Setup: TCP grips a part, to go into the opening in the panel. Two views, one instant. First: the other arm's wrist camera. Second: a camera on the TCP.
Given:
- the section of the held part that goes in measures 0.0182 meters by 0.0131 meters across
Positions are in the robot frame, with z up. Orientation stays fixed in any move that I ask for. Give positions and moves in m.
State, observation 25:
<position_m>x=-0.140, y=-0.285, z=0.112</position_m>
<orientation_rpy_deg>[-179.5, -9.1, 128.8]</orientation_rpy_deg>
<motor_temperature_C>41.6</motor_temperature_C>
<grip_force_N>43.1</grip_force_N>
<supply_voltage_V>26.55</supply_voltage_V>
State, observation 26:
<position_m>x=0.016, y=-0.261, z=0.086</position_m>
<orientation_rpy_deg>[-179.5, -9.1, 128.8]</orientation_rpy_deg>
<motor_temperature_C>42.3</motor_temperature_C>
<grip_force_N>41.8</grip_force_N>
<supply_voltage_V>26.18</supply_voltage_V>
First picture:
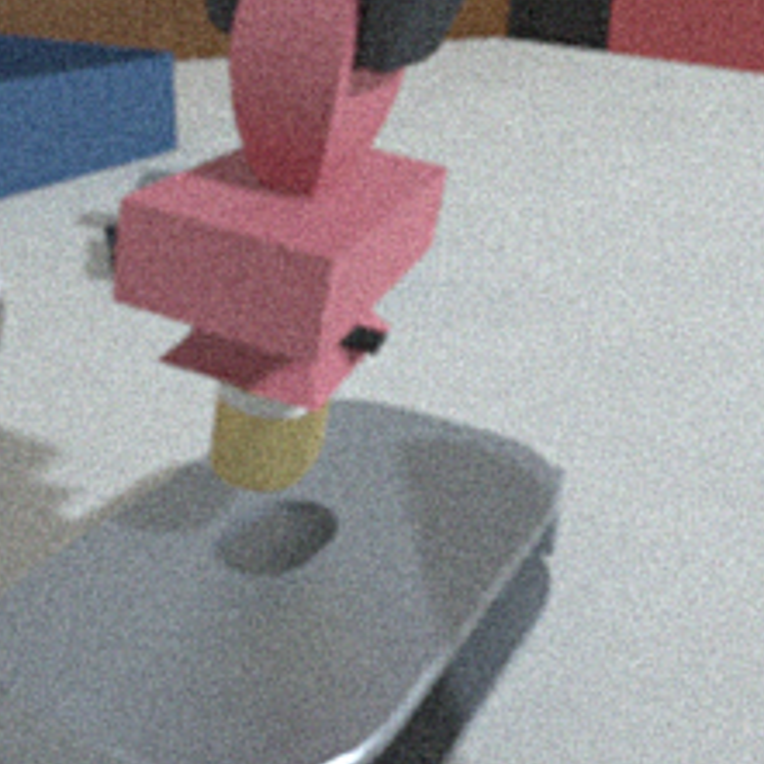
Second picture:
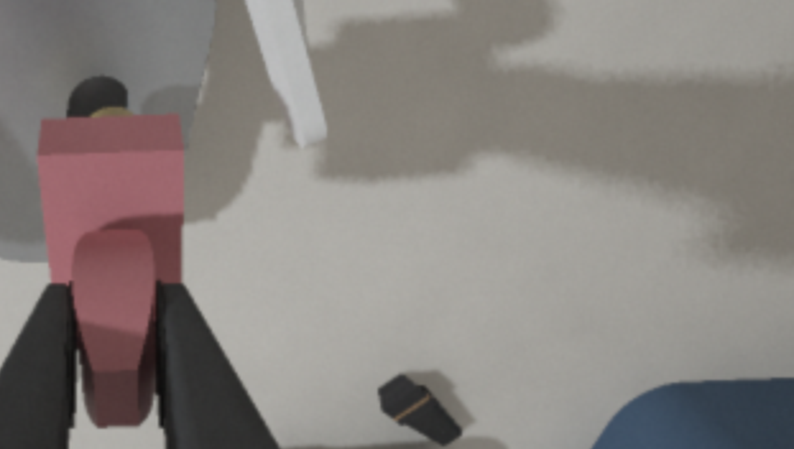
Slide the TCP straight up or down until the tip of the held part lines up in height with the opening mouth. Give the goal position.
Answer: x=0.016, y=-0.261, z=0.075
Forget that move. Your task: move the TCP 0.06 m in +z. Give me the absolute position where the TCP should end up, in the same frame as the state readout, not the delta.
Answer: x=0.016, y=-0.261, z=0.146
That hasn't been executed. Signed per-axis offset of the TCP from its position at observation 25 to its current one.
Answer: x=0.156, y=0.024, z=-0.026
